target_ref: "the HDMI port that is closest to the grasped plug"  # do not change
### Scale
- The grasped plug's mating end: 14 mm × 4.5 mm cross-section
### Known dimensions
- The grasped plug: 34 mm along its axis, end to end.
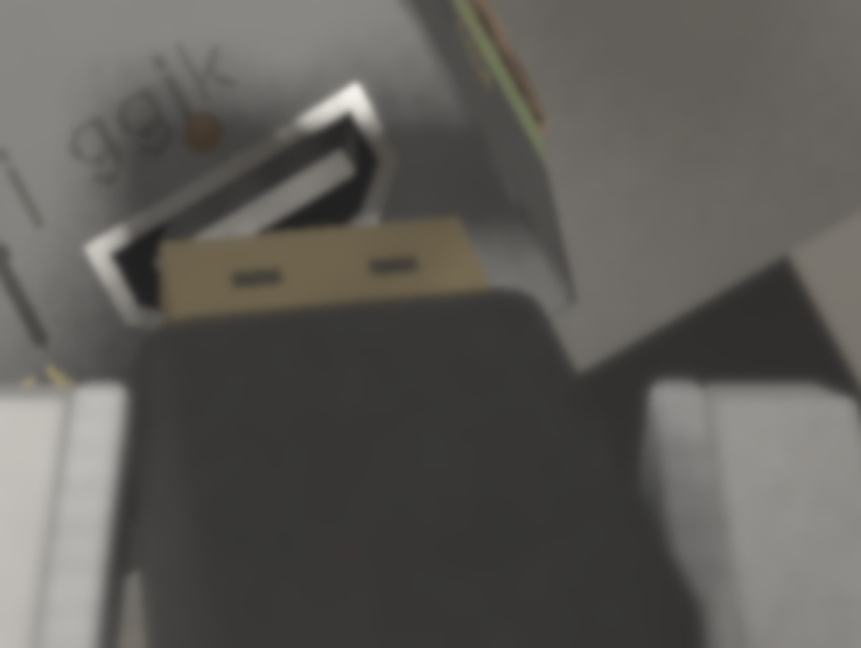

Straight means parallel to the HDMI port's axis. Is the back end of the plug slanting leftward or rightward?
It slants rightward.

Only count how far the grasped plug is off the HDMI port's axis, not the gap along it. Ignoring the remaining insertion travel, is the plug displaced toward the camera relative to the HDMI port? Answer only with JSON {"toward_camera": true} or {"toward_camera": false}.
{"toward_camera": true}

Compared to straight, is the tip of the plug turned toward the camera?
Yes

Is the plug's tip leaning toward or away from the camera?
It's leaning toward the camera.

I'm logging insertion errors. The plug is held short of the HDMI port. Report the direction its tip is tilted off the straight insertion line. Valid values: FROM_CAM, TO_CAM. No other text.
TO_CAM

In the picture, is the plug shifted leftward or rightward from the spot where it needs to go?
It's shifted rightward.

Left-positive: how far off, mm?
-3.1 mm

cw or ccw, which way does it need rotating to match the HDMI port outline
ccw

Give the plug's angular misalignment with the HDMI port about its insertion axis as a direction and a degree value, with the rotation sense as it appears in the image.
clockwise 30.0 deg

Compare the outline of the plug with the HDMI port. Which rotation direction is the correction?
Counterclockwise
